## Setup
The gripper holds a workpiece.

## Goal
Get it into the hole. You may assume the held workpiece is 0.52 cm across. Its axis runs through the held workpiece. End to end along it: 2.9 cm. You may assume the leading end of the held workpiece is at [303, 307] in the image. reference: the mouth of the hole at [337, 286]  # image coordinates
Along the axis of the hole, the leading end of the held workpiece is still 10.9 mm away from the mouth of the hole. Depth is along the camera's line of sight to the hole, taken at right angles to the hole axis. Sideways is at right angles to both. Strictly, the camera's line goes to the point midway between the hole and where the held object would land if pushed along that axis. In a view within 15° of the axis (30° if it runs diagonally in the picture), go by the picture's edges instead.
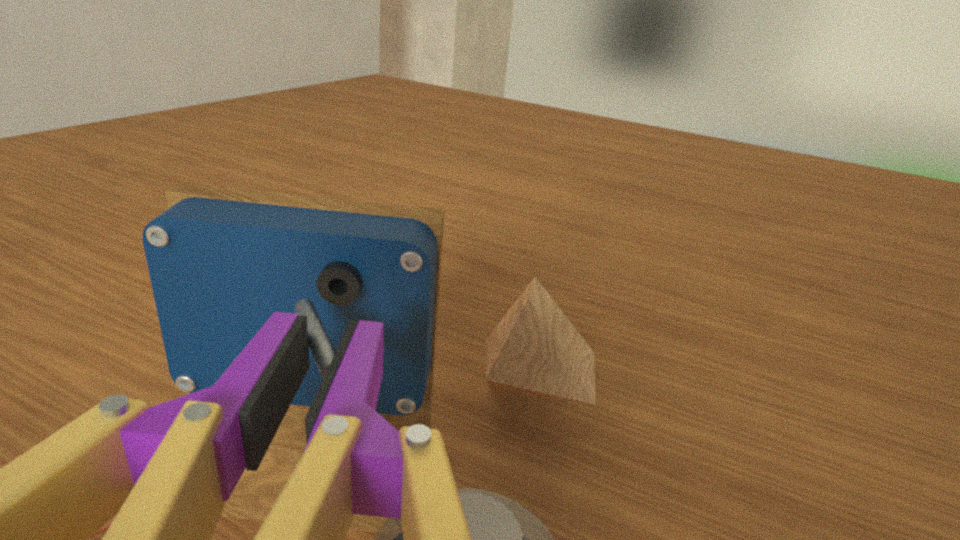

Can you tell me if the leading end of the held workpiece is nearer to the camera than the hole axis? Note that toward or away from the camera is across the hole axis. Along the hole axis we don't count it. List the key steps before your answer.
Leading end at [303, 307], hole at [337, 286]
Gap along the axis ≈ 10.9 mm
Pushed straight in, it lands at [316, 287]
Its miss has a component of 11.0 px further from the camera
Scale that way ≈ 2.95 px/mm
Offset = 11.0 / 2.95 = 3.7 mm
So: No
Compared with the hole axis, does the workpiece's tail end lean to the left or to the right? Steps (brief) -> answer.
Leading end at [303, 307]
20 mm back along its center line: [323, 350]
If it were straight, that would be at [276, 351]
The difference has a component of 39.7 px to the right
At about 4.25 px/mm, that's 39.7 / 4.25 = 9.3 mm
Its tail end leans asin(9.3 / 20) = 28° that way, so its leading end points to the left
So: Right
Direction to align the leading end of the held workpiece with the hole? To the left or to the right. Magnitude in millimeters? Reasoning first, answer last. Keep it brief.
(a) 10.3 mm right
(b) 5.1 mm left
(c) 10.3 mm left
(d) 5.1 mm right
Leading end at [303, 307], hole at [337, 286]
Gap along the axis ≈ 10.9 mm
Pushed straight in, it lands at [316, 287]
Its miss has a component of 18.4 px to the left
Scale that way ≈ 3.59 px/mm
Offset = 18.4 / 3.59 = 5.1 mm
So: d
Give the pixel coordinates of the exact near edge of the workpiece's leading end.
[307, 299]
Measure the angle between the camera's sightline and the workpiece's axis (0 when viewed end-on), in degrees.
35°
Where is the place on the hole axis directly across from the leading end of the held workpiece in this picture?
[326, 306]
